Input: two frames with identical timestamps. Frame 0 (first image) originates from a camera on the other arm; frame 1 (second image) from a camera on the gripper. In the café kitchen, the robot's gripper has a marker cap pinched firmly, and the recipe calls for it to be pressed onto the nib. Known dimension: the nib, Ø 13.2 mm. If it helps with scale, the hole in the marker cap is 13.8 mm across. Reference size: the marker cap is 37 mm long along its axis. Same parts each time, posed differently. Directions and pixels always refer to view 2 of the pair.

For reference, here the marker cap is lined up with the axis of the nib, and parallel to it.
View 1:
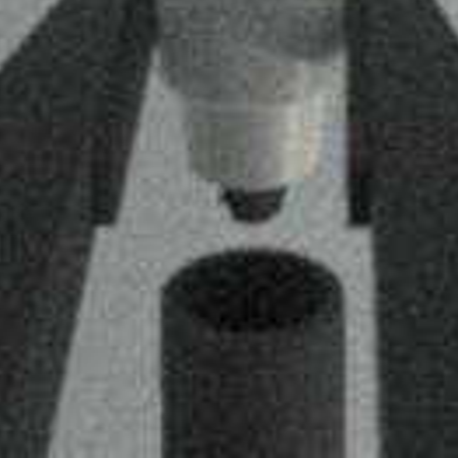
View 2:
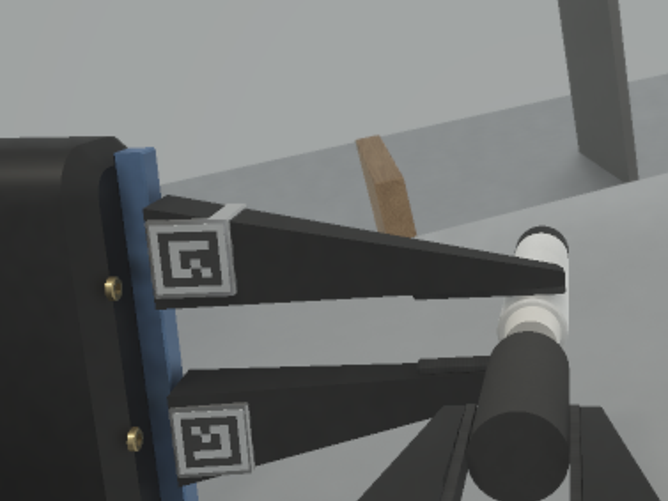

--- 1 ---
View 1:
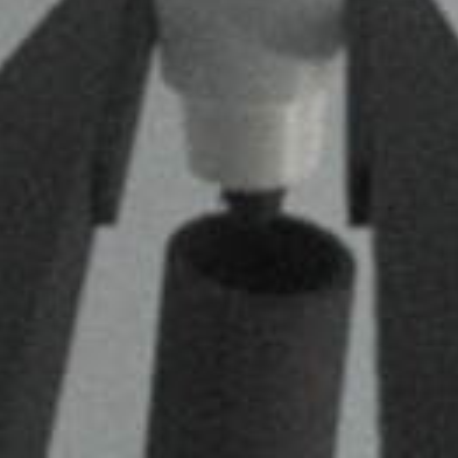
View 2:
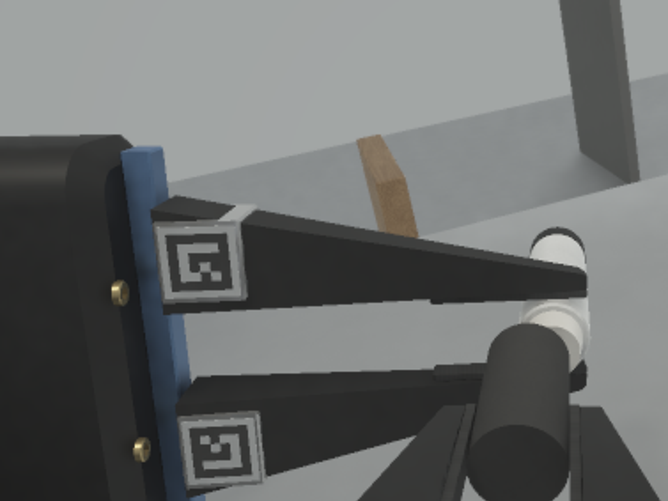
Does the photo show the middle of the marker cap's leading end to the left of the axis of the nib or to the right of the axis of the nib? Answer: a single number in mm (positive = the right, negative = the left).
-5

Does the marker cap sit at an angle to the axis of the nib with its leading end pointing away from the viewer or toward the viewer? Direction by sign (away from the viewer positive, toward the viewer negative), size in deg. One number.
-6

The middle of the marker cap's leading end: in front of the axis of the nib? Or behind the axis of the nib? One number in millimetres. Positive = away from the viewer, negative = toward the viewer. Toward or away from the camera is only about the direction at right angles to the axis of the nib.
-1

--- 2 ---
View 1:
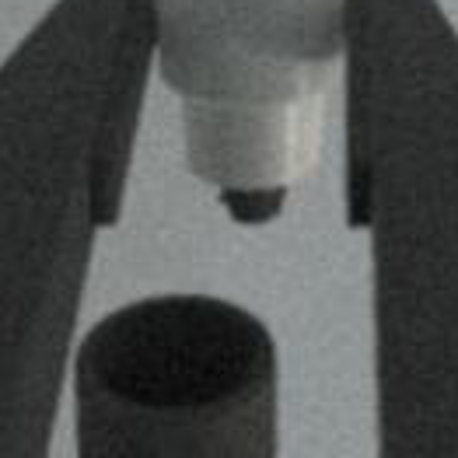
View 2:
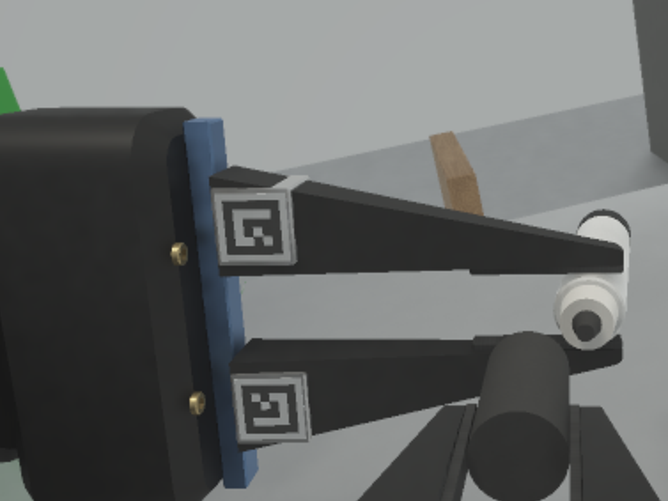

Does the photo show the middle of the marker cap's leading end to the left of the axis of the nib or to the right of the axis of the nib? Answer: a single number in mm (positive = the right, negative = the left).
-10

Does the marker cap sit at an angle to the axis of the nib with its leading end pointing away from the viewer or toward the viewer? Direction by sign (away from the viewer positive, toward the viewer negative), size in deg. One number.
1

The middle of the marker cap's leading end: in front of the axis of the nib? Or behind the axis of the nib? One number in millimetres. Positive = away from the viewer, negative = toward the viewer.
8

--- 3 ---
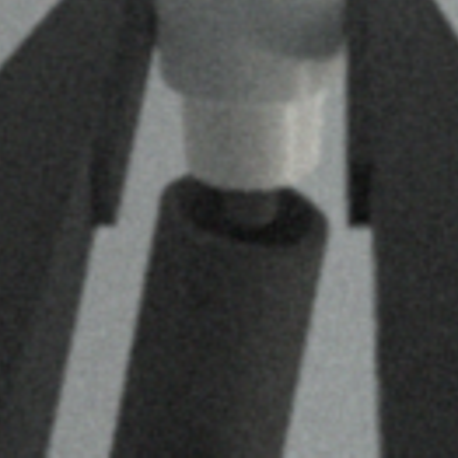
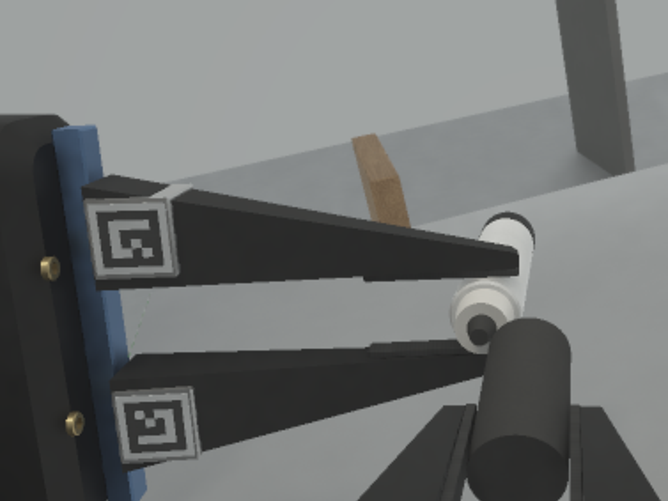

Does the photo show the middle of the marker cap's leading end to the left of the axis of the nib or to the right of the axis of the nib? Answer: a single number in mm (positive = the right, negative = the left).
11

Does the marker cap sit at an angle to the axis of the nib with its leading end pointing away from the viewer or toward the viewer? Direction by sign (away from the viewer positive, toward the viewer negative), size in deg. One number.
-11
